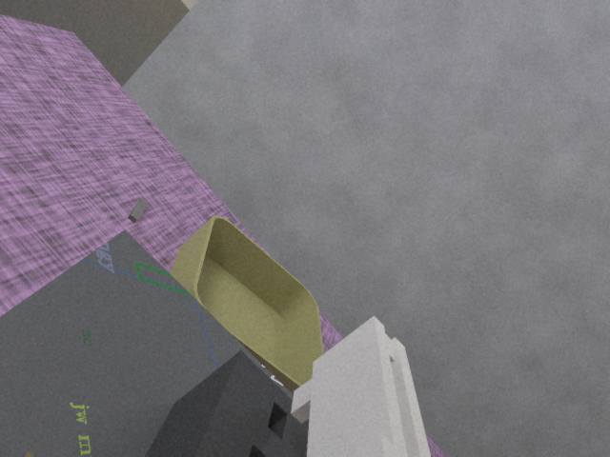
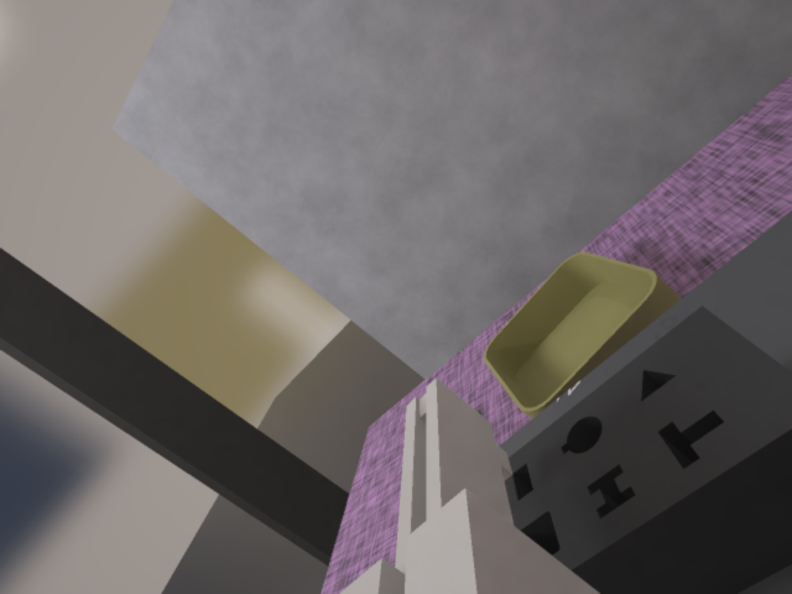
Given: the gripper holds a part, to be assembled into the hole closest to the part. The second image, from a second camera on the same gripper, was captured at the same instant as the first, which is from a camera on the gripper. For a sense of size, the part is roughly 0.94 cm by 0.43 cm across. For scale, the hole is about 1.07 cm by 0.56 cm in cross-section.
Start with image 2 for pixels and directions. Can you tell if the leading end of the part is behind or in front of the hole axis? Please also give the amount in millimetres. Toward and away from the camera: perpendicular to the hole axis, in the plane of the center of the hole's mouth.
In front, 0.2 mm

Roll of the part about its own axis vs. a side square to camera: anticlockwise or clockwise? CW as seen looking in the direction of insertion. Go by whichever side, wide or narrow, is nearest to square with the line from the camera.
Clockwise

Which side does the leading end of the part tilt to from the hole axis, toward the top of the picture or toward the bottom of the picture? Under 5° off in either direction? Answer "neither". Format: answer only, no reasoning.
neither

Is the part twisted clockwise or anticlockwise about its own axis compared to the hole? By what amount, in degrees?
Anticlockwise, 3°
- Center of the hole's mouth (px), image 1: (278, 420)
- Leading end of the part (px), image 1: (297, 406)
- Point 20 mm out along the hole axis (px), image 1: (331, 381)
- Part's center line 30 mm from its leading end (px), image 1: (383, 347)
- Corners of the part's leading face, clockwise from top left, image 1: (294, 390), (304, 400), (301, 423), (290, 413)
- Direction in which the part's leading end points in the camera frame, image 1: [-0.73, 0.61, 0.29]
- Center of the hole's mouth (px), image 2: (522, 481)
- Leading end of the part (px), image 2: (504, 467)
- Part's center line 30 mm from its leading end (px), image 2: (428, 406)
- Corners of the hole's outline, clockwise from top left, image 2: (512, 473), (525, 462), (532, 489), (518, 500)
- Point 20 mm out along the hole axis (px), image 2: (472, 442)
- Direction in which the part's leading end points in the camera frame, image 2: [0.75, 0.64, 0.20]
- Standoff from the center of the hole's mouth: 7.5 mm
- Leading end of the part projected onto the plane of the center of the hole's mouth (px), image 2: (522, 481)
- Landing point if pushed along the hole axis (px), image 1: (278, 420)

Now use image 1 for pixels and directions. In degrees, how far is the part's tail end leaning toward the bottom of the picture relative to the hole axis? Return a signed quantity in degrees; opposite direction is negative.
1
